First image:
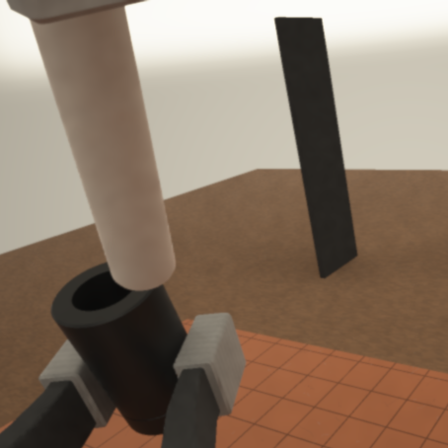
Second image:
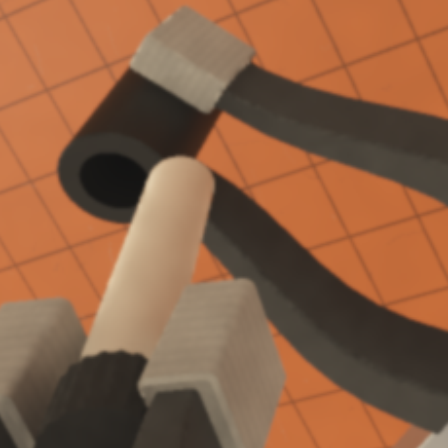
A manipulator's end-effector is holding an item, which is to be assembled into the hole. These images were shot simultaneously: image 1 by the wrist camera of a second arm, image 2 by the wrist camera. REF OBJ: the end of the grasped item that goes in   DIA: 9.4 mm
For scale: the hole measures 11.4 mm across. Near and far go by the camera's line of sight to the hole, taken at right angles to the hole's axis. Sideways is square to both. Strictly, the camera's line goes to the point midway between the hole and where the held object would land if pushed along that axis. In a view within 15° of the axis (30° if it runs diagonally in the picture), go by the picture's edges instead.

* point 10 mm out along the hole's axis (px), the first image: (80, 248)
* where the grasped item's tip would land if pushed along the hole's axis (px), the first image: (167, 315)
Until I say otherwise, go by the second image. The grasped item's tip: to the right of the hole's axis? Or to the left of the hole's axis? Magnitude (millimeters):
right, 8.7 mm
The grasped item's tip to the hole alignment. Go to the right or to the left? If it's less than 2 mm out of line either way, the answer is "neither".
left
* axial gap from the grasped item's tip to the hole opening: 10.5 mm
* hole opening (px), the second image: (115, 181)
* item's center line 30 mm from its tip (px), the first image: (102, 104)
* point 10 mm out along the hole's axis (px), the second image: (91, 216)
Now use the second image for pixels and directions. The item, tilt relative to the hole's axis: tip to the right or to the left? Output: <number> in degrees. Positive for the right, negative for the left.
-5
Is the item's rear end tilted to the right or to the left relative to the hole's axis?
right
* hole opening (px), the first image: (104, 289)
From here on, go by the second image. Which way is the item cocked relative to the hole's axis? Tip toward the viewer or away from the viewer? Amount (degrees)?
away, 13 degrees
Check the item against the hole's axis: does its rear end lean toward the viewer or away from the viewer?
toward
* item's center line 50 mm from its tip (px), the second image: (121, 376)
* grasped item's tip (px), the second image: (182, 181)
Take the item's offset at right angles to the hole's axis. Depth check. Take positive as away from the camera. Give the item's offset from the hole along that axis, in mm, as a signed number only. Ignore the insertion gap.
-14.5
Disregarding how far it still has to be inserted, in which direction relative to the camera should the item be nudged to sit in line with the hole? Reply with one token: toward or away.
away
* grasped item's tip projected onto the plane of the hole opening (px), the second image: (202, 146)
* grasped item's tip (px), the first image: (145, 271)
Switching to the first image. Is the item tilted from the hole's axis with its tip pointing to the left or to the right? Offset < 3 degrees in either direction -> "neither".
left
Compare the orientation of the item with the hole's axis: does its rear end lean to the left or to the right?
right
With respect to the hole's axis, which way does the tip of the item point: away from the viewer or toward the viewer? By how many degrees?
away, 11 degrees
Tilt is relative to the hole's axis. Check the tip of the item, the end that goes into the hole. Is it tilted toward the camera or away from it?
Away from it
